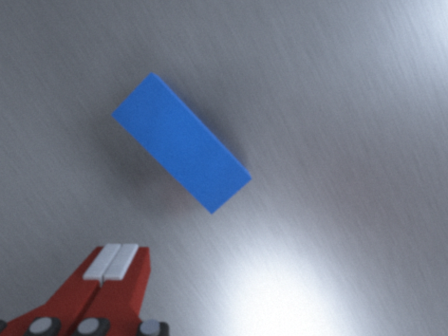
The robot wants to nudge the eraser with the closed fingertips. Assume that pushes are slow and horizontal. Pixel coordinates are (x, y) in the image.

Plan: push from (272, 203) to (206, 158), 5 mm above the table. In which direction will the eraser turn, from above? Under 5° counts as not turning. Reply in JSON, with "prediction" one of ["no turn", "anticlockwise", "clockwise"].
{"prediction": "no turn"}
